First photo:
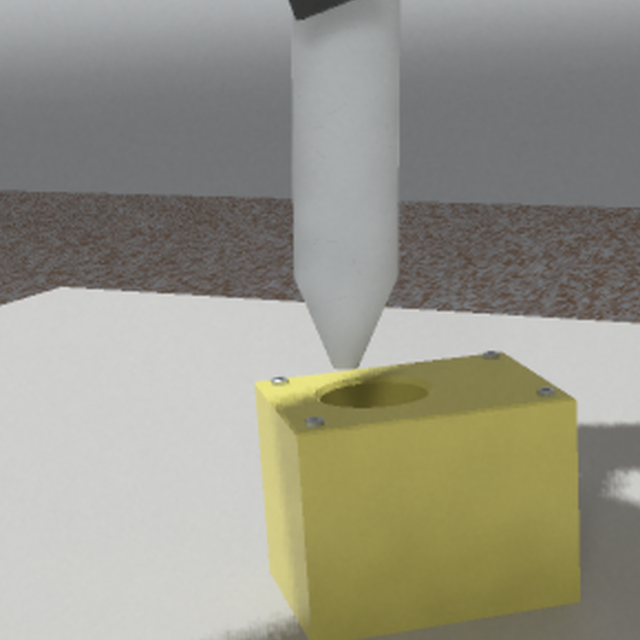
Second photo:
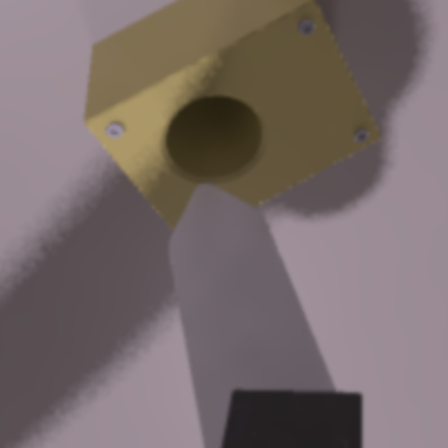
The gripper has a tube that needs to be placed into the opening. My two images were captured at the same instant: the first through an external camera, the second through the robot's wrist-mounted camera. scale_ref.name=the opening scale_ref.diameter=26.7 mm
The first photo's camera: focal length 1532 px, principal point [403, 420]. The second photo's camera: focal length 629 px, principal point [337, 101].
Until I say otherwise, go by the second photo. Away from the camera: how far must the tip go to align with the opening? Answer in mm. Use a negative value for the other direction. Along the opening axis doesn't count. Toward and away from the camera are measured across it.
-10

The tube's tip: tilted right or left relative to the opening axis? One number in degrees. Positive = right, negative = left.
-3.5

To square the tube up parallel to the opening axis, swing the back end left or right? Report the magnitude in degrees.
left, 3.5°

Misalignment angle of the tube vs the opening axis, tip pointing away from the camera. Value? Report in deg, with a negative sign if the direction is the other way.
1.0
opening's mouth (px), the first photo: [374, 391]
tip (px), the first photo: [345, 366]
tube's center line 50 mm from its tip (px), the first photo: [345, 154]
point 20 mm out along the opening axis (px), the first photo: [369, 311]
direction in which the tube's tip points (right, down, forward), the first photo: [-0.01, 0.96, 0.27]
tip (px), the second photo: [205, 192]
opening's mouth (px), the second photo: [215, 140]
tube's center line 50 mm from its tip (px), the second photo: [245, 328]
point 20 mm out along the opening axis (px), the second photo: [225, 181]
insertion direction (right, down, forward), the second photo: [-0.28, -0.46, 0.84]
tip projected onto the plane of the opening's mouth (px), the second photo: [202, 174]
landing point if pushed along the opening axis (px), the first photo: [348, 403]

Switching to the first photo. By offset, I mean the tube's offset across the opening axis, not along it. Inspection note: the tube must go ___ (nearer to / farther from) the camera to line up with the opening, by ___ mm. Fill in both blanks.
Farther from, 9 mm

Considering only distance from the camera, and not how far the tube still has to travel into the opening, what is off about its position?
It is too close to the camera

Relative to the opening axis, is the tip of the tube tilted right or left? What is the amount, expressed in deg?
left, 3.5°

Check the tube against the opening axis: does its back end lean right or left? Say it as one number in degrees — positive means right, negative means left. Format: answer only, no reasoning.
3.5

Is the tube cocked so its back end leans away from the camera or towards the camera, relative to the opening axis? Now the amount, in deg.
away, 0.6°
